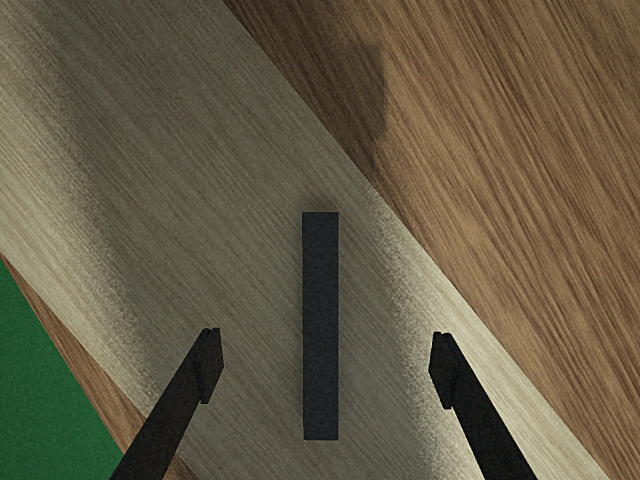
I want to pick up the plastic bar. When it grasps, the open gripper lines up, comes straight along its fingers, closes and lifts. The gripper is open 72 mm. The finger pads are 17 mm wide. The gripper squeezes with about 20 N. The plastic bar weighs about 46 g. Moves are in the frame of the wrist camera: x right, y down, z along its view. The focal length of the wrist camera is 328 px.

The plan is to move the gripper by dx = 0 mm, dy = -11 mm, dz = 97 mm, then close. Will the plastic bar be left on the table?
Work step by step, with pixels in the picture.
Open fingertips: (267, 281) and (379, 283)
Their height above the table: 9 mm
Way in: clear.
The fingers overlap it by 9 mm from their tips.
Width at the pads: 22 mm
Once gripped, the pads press on it head-on.
Weight: about 46 g
Center of mass: (320, 324)
The pads can hold that.
Answer: No.

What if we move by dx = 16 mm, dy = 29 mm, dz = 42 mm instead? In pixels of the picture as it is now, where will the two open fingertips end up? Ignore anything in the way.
(281, 379) and (433, 382)

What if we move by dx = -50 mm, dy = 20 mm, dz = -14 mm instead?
(46, 428) and (281, 434)

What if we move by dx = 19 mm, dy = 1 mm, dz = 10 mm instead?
(279, 342) and (472, 346)

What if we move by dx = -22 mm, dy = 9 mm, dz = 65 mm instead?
(216, 324) and (348, 326)
